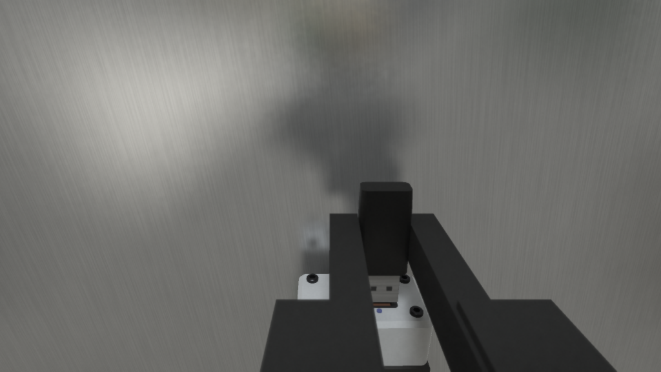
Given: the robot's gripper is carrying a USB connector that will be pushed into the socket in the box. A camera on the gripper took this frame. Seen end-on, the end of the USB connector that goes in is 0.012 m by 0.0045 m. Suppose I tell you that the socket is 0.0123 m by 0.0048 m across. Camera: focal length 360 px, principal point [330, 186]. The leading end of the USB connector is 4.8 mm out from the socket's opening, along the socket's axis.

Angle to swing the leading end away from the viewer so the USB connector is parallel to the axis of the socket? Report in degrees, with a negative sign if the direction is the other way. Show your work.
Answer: If it were straight, the USB connector would be seen about 52° from end-on
It's seen about 54° from end-on
Its back end leans 54 - 52 = 2° away from the viewer, so its leading end points toward the viewer
Final answer: 2
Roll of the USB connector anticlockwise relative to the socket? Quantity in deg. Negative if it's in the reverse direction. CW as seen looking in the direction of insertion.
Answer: -2
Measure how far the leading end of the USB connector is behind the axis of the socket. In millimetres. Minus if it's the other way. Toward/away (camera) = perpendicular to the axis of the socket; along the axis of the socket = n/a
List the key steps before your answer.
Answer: Leading end at [379, 298], socket at [377, 301]
Gap along the axis ≈ 4.8 mm
Pushed straight in, it lands at [378, 309]
Its miss has a component of 7.5 px toward the viewer
Scale that way ≈ 1.85 px/mm
Offset = 7.5 / 1.85 = 4.1 mm
Final answer: -4.1
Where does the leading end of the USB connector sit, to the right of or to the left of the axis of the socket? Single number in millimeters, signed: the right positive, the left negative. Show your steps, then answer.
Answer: Leading end at [379, 298], socket at [377, 301]
Gap along the axis ≈ 4.8 mm
Pushed straight in, it lands at [378, 309]
Its miss has a component of 2.4 px to the right
Scale that way ≈ 2.81 px/mm
Offset = 2.4 / 2.81 = 0.9 mm
Final answer: 0.9
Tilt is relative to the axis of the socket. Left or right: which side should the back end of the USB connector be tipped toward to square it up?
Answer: Right
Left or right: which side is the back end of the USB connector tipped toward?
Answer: Left
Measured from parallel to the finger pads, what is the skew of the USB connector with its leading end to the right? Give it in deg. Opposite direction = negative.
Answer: 0
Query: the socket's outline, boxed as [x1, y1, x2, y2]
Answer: [359, 297, 394, 305]
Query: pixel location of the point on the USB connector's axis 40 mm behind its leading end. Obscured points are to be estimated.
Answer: [385, 191]
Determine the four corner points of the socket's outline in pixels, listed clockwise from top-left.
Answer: [359, 297], [392, 297], [394, 305], [361, 305]
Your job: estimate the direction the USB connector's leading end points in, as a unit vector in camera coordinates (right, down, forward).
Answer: [0.00, 0.94, 0.33]
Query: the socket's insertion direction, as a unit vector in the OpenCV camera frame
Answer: [-0.03, 0.93, 0.37]
